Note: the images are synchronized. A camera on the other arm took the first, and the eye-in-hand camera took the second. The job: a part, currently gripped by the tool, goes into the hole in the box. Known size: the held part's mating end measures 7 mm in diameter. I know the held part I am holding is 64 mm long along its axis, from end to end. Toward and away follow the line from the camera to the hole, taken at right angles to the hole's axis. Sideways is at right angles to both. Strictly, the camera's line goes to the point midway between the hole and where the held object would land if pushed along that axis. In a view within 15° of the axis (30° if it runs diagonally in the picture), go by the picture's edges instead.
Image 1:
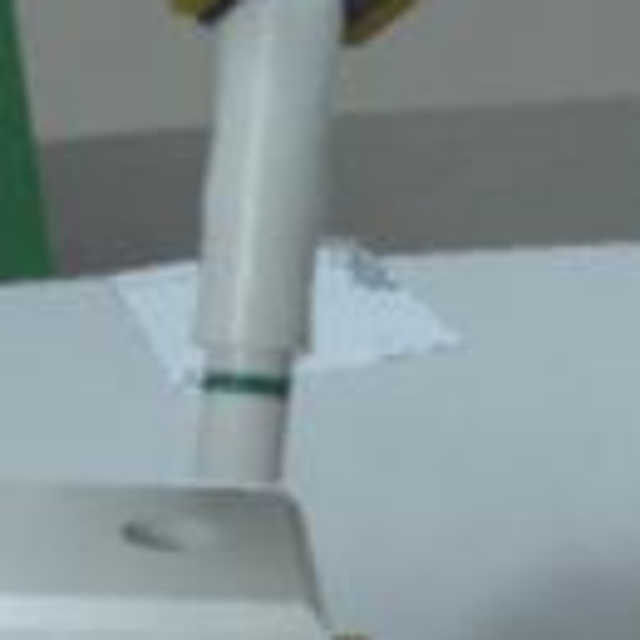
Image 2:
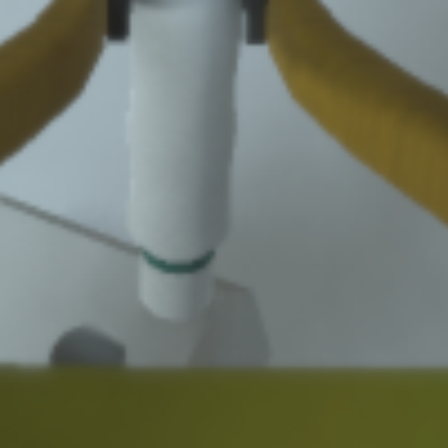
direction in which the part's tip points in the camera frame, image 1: [-0.10, 0.99, 0.08]
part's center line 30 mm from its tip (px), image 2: x=184, y=62
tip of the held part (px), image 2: x=176, y=294
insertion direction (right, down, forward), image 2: [0.14, 0.64, 0.75]
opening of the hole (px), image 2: x=87, y=359
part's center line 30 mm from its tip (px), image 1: x=274, y=107
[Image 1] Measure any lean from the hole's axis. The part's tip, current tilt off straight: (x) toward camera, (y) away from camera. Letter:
x
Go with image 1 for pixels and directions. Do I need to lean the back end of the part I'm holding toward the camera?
Yes.
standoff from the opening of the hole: 1 mm
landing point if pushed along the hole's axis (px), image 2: x=179, y=301
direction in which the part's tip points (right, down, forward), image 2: [-0.05, 0.81, 0.59]
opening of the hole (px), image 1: x=171, y=533
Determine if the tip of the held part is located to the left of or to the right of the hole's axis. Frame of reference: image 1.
right
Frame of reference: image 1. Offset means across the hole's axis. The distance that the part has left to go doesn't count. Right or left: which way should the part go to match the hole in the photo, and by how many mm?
Left, 5 mm
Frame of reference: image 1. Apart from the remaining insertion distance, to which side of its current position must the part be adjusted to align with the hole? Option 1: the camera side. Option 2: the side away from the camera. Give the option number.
1
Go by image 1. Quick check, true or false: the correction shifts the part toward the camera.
True
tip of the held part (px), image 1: x=237, y=481
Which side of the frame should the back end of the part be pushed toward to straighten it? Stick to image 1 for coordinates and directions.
Left
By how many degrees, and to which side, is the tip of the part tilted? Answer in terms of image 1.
3° to the left
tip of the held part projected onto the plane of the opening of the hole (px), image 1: x=236, y=499
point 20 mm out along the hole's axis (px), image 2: x=38, y=259
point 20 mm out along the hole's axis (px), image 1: x=182, y=271
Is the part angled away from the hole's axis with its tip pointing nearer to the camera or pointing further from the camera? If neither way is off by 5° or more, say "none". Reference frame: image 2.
nearer
